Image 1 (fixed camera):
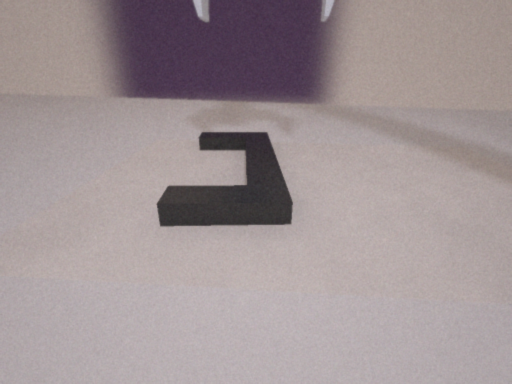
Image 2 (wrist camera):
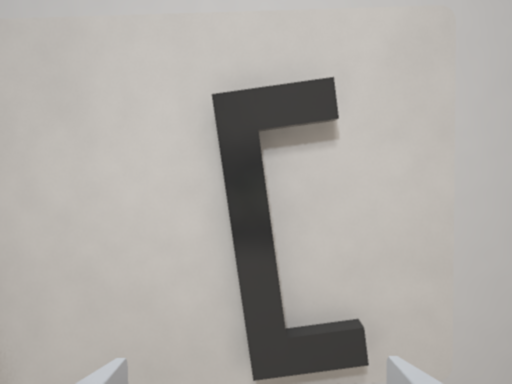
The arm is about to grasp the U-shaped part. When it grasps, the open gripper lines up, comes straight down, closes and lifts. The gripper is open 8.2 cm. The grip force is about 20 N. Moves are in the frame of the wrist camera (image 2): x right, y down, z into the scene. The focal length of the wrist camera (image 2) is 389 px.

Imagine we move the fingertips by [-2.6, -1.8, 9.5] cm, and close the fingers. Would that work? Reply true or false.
true
